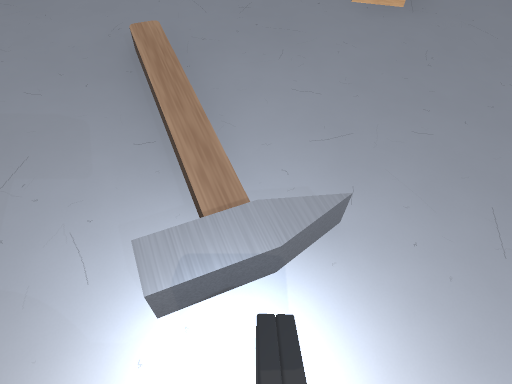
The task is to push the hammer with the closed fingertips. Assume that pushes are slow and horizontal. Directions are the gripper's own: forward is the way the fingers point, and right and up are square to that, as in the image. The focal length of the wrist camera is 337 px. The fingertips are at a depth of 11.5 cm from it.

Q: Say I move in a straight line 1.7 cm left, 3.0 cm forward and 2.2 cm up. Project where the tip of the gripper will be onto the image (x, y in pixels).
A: (232, 233)

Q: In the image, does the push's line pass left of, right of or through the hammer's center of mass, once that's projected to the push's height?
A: Through it

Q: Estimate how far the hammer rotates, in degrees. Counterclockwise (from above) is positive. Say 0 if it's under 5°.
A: 0

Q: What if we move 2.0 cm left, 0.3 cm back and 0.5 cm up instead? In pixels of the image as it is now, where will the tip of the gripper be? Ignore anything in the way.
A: (215, 321)

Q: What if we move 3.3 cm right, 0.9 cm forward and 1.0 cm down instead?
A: (358, 338)

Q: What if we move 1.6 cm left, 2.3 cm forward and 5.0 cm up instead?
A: (234, 171)
